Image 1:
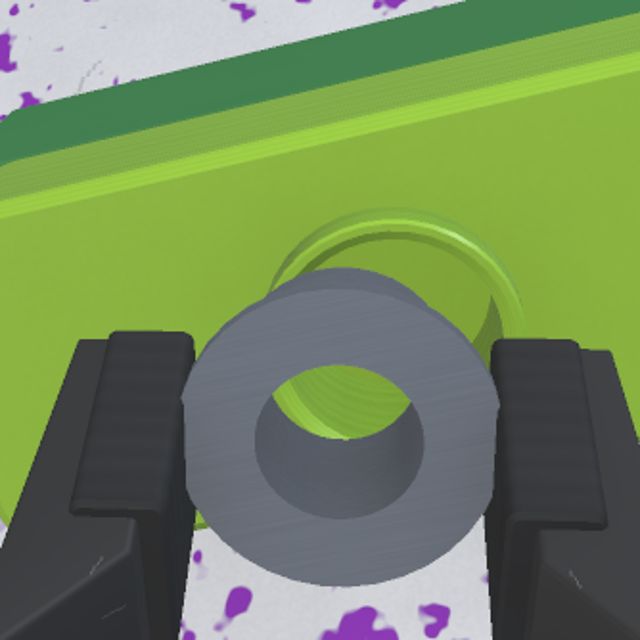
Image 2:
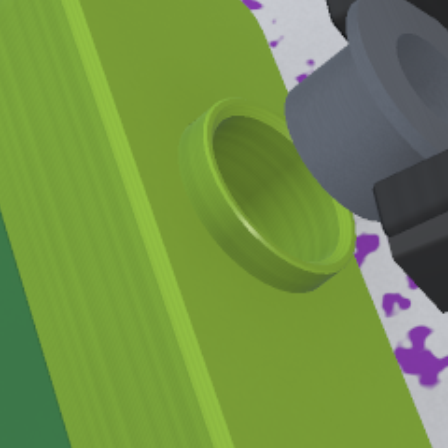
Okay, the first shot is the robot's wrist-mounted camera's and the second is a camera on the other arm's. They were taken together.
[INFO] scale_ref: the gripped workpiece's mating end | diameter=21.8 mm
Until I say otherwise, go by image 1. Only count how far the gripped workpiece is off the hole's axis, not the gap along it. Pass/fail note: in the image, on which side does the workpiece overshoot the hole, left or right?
Left
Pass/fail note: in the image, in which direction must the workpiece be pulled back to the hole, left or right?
Right
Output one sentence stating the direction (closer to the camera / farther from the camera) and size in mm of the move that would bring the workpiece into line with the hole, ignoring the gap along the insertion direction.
Move it 2.8 mm farther from the camera.
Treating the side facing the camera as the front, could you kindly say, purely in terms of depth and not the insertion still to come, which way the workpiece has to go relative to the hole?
Toward the back
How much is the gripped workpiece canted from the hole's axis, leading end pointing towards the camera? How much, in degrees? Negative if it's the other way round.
1
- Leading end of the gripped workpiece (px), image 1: [342, 370]
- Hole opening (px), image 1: [392, 349]
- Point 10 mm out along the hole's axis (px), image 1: [393, 384]
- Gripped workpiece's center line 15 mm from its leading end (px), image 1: [339, 434]
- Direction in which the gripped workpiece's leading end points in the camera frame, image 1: [0.06, -0.36, 0.93]
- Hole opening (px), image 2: [283, 182]
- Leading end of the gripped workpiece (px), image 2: [343, 152]
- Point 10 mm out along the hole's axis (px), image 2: [334, 143]
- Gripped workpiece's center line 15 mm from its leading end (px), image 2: [425, 89]
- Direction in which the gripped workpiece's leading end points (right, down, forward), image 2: [-0.74, 0.56, 0.38]
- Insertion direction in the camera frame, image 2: [-0.73, 0.56, 0.39]
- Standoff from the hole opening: 13.1 mm
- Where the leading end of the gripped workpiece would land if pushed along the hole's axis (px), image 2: [275, 205]
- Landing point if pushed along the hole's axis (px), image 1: [345, 325]
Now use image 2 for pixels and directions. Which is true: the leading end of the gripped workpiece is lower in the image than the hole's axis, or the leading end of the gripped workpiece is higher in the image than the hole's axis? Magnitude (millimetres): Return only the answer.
Lower, 1.7 mm
